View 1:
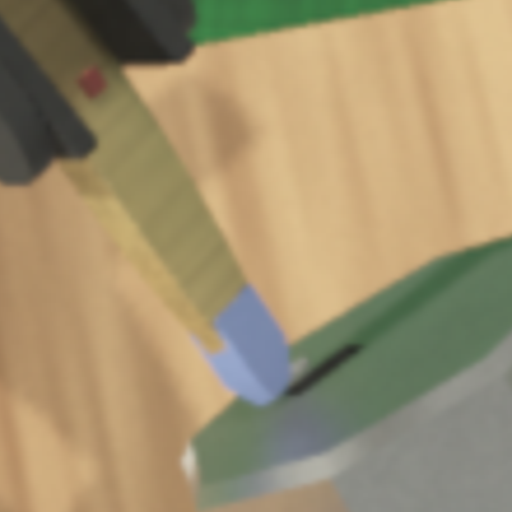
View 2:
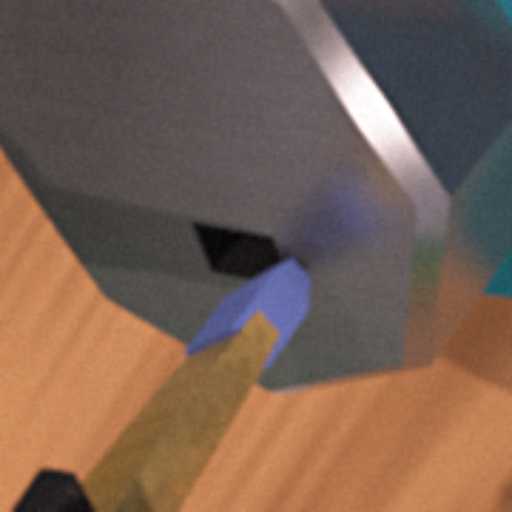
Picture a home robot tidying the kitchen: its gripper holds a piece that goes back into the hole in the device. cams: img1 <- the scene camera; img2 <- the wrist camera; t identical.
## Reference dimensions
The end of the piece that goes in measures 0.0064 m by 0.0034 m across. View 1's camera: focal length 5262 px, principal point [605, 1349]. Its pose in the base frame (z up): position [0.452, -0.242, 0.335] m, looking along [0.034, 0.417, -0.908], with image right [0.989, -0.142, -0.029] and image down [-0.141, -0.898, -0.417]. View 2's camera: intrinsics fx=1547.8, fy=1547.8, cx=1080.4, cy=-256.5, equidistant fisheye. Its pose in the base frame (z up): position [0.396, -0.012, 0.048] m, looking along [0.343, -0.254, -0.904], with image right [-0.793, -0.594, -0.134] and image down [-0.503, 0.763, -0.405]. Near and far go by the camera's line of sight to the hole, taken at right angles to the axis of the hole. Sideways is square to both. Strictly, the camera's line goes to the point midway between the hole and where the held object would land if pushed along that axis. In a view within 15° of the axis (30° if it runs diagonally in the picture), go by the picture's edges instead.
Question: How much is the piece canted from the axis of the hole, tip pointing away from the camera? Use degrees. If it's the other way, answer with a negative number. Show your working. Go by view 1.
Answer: If it were straight, the piece would be seen about 75° from end-on
It's seen about 77° from end-on
Its rear end leans 77 - 75 = 2° away from the camera, so its tip points towards the camera
Answer: -2
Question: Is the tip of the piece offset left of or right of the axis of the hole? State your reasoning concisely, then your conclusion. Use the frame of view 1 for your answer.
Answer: Tip at [276, 392], hole at [323, 369]
Gap along the axis ≈ 0.8 mm
Pushed straight in, it lands at [281, 400]
Its miss has a component of 52.0 px left
Scale that way ≈ 11.67 px/mm
Offset = 52.0 / 11.67 = 4.5 mm
Answer: Left
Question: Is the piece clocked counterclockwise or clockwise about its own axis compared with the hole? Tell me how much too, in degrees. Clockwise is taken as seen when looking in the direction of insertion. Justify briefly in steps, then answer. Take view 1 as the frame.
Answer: Across its tip, its midline runs from [269, 395] to [283, 389]
Matched to the hole, that would run from [272, 392] to [280, 392]
So it's rolled about 30° counterclockwise
Answer: 30° counterclockwise
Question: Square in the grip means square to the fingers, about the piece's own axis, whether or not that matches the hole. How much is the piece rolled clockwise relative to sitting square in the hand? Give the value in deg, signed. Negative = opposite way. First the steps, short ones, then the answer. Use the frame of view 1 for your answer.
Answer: Across its tip, its midline runs from [269, 395] to [283, 389]
Square in the fingers, that would run from [272, 392] to [280, 392]
So it's rolled about 30° counterclockwise
Answer: -30
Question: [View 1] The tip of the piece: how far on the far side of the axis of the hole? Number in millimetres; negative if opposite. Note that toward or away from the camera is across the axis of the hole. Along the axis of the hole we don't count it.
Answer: -1.5
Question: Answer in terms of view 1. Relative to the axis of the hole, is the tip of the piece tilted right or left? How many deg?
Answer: 3° right
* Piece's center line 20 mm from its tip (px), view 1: [144, 197]
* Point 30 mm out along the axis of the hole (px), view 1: [140, 66]
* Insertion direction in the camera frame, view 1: [0.48, 0.76, 0.42]
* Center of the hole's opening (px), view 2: [241, 255]
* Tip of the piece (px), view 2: [287, 273]
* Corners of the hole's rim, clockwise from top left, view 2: [192, 222], [272, 237], [291, 287], [211, 271]
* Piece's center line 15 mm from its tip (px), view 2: [177, 426]
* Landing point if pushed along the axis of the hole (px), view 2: [294, 266]
